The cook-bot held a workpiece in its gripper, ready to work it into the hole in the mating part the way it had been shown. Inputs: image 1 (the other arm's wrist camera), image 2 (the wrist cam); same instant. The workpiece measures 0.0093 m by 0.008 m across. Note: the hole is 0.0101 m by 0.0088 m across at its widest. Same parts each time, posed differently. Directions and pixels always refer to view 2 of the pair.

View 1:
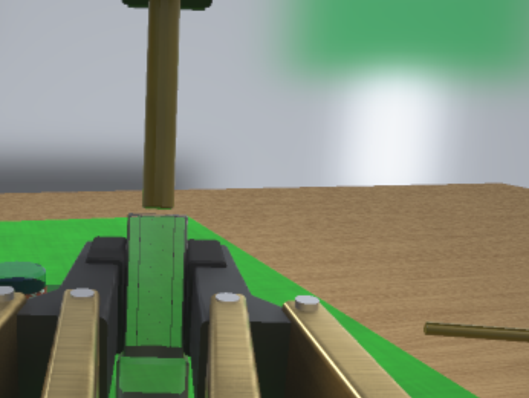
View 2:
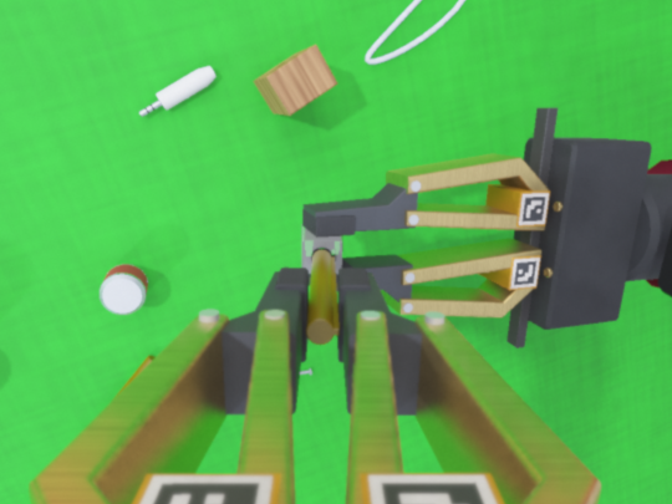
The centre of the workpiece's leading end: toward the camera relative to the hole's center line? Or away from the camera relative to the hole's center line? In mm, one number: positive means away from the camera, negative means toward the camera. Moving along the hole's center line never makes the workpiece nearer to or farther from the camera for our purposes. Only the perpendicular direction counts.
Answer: 0.0

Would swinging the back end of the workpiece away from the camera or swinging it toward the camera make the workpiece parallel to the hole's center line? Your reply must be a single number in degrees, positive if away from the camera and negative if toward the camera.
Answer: 0

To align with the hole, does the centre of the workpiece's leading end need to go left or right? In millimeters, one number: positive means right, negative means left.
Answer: 0.0

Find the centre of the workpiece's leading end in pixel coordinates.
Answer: x=322, y=258

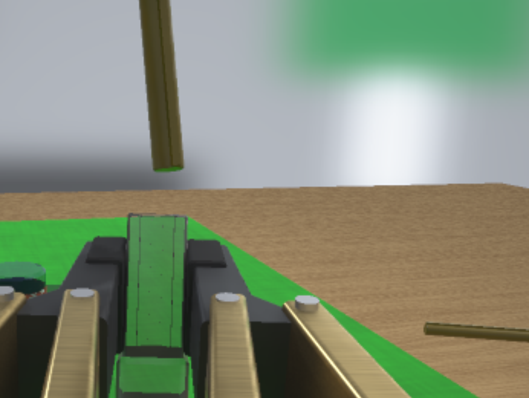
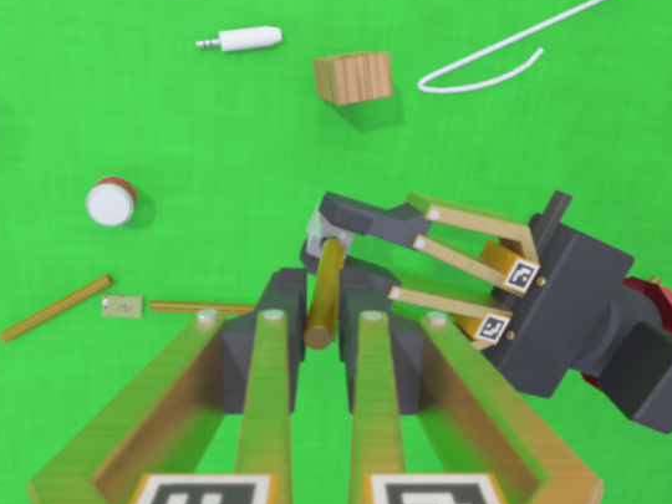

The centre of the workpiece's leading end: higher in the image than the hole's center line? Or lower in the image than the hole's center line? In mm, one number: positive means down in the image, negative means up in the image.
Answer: -2.2

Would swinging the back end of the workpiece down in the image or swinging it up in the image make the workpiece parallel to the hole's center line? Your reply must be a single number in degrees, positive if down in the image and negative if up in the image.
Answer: -5

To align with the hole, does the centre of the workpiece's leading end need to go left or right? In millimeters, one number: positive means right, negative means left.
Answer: -1.0

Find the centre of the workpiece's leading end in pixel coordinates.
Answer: x=332, y=246

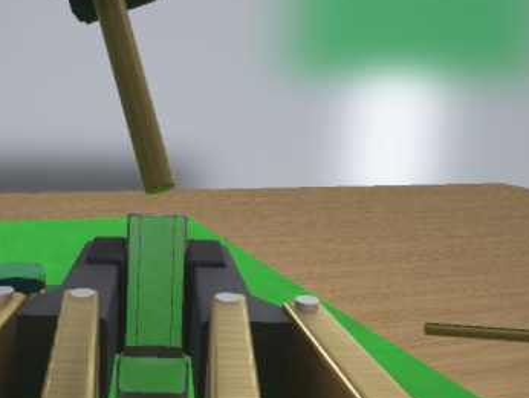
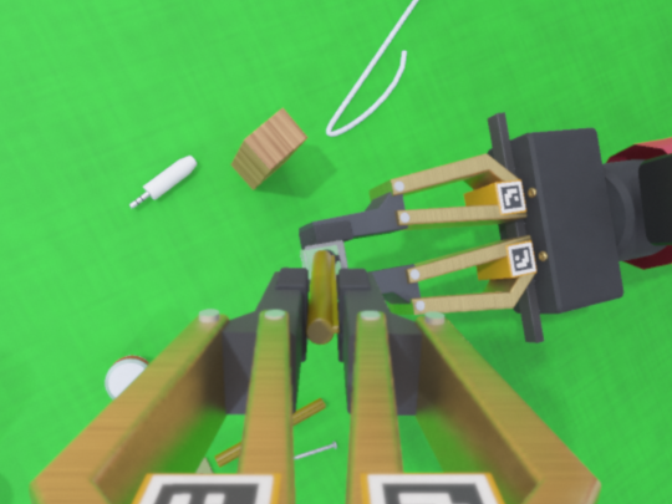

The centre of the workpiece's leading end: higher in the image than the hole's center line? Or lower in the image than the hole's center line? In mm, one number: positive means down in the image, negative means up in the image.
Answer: -0.1

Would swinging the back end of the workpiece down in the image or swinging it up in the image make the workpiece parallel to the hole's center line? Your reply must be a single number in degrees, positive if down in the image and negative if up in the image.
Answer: -18

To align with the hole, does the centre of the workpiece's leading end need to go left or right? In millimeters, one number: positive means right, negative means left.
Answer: 2.5

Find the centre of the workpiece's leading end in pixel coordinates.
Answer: x=322, y=258
